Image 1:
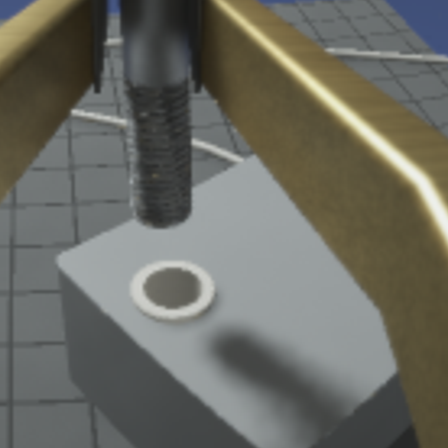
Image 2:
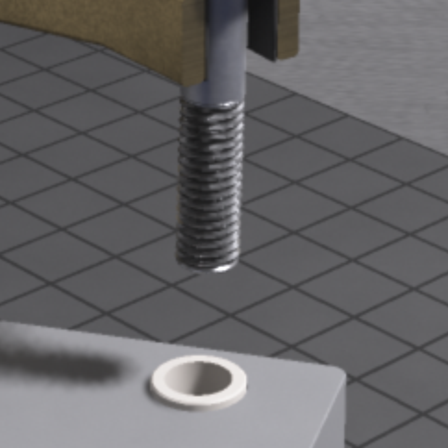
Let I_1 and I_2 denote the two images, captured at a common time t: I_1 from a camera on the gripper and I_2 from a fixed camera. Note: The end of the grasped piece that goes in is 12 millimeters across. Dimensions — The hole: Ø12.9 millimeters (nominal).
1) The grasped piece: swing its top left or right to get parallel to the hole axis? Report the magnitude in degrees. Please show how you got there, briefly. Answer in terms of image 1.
Tip at [162, 211]
30 mm back along its center line: [157, 85]
If it were straight, that would be at [164, 84]
The difference has a component of 6.9 px left
At about 5.69 px/mm, that's 6.9 / 5.69 = 1.2 mm
Its top leans asin(1.2 / 30) = 2° that way, so its tip points right
Answer: Right, 2°
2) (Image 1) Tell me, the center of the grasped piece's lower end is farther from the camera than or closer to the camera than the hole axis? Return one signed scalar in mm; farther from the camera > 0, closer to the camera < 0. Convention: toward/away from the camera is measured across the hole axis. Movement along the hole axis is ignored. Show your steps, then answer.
Image 1: tip at [162, 211], hole at [173, 287]
Image 2: tip at [207, 260], hole at [198, 378]
Let g be the gap along the axis, d the offset away from image 1's camera, and s the offset to the right in image 1
s ≈ -2.6 mm
In image 1 it looks 15.5 mm out along the axis: 0.68 g + 0.74 d + 0.01 s = 15.5
In image 2 it looks 21.7 mm out along the axis: 0.86 g - 0.42 d - 0.27 s = 21.7
Solving: g = 23.9 mm, d = -1.0 mm
Answer: -1.0
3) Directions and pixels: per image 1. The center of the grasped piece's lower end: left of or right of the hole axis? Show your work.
Tip at [162, 211], hole at [173, 287]
Gap along the axis ≈ 23.9 mm
Pushed straight in, it lands at [160, 290]
Its miss has a component of 12.3 px left
Scale that way ≈ 4.68 px/mm
Offset = 12.3 / 4.68 = 2.6 mm
Answer: Left
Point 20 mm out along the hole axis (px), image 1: [175, 222]
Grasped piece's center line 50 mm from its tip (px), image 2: [215, 5]
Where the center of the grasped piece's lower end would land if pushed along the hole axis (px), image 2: [207, 372]
